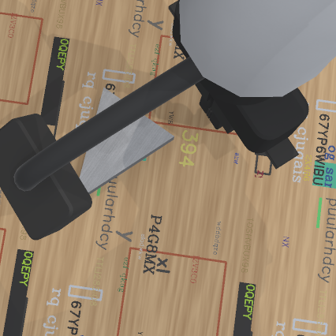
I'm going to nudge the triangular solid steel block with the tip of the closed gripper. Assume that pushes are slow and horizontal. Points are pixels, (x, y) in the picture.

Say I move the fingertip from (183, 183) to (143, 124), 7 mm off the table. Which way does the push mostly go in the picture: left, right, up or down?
up

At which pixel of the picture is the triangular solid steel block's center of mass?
(117, 143)

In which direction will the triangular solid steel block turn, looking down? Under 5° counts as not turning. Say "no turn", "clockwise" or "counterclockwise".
counterclockwise
